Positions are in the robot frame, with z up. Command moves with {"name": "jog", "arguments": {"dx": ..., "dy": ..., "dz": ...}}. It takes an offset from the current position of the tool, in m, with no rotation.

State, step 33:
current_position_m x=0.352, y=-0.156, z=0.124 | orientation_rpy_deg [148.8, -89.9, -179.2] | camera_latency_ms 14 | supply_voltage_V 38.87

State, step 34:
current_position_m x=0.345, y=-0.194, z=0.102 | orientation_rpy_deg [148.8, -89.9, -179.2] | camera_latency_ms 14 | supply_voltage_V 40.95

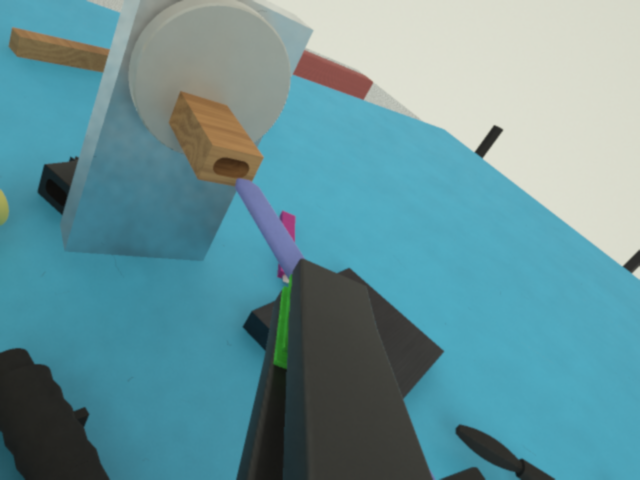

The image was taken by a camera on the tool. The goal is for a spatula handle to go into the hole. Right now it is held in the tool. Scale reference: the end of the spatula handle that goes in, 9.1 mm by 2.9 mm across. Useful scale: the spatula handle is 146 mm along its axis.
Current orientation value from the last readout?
[148.8, -89.9, -179.2]
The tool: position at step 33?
x=0.352, y=-0.156, z=0.124
